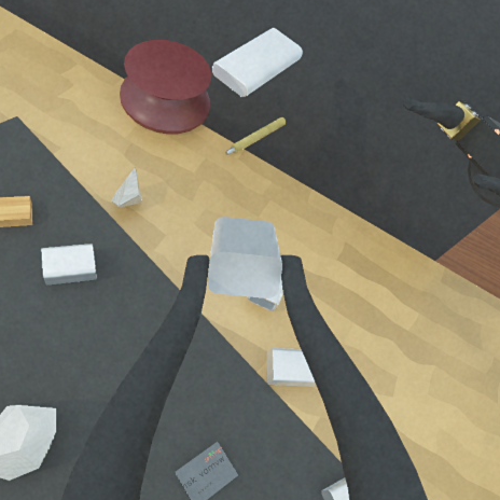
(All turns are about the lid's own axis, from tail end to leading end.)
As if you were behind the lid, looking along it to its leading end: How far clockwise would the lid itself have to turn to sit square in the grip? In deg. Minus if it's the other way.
-7
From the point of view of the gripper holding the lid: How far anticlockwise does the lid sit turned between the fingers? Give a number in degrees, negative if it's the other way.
-7
